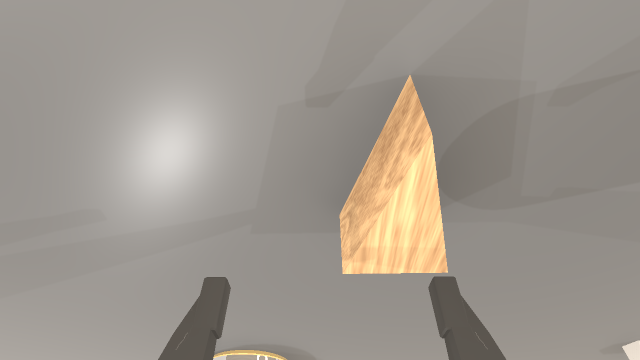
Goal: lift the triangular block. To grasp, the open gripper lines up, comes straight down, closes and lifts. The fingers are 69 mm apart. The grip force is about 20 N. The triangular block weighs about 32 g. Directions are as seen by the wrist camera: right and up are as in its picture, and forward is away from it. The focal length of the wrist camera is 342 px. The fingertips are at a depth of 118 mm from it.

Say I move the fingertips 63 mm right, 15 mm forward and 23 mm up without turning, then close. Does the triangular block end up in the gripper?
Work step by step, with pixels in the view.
Open fingertips: (400, 211) and (578, 210)
Their height above the table: 21 mm
Way in: a finger hits the triangular block at (385, 239).
Answer: No.
